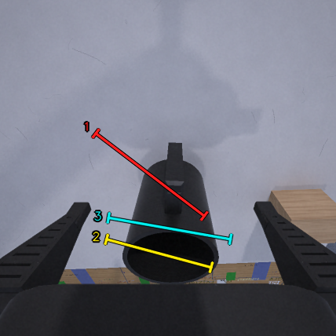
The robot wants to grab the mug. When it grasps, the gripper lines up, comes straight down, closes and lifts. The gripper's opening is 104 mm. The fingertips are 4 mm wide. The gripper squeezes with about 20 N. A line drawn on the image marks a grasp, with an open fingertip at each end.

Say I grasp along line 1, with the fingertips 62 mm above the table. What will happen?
A finger hits the mug on the way in.
